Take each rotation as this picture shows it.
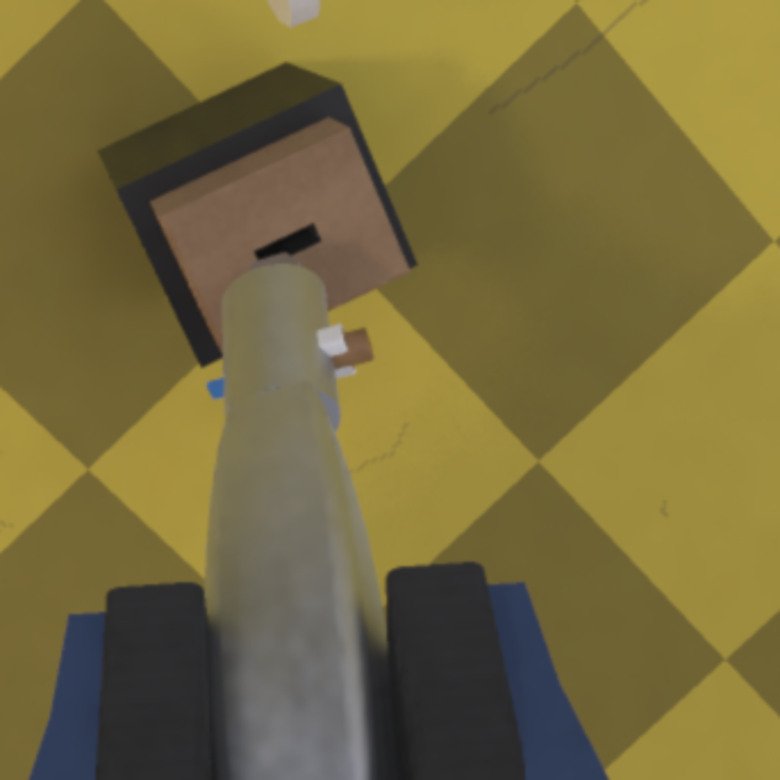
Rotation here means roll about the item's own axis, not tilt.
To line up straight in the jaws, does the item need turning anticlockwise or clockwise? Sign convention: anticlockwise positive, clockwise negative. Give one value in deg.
-14
